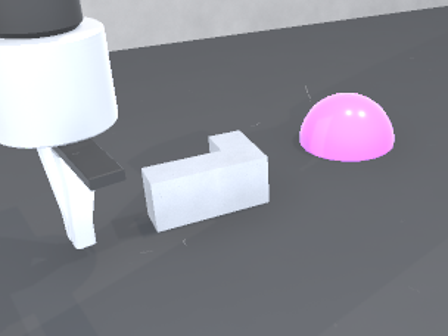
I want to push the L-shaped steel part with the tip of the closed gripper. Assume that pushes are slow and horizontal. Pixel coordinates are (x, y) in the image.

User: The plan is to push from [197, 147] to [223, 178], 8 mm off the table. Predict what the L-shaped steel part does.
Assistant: It slides, and turns clockwise by about 20° (seen from above).
